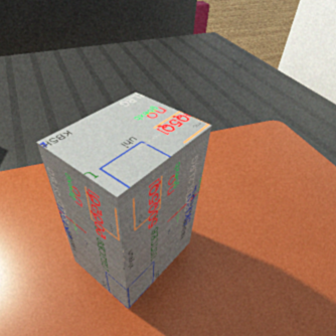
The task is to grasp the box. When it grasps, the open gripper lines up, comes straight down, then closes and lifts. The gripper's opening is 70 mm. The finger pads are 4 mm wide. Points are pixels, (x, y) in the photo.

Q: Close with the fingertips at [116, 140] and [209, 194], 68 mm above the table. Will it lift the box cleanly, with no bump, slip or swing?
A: Yes
